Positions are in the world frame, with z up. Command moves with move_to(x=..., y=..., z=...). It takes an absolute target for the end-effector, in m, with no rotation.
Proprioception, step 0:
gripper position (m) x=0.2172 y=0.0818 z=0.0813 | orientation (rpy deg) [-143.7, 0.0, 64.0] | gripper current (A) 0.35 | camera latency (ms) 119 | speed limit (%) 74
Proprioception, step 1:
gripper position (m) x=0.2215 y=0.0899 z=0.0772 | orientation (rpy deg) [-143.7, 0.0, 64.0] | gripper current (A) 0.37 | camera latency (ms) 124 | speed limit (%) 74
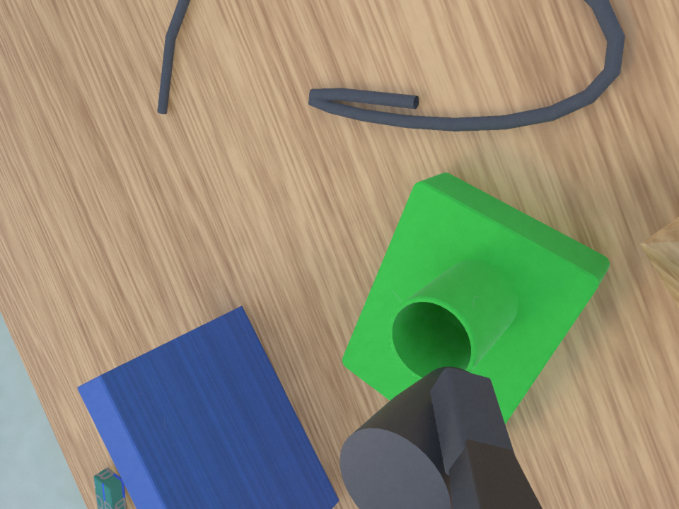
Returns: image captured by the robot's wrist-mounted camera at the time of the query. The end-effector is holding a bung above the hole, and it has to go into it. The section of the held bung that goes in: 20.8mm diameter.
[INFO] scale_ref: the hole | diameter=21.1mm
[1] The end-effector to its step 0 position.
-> move_to(x=0.2172, y=0.0818, z=0.0813)

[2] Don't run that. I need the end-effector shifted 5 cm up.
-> move_to(x=0.2215, y=0.0899, z=0.1272)
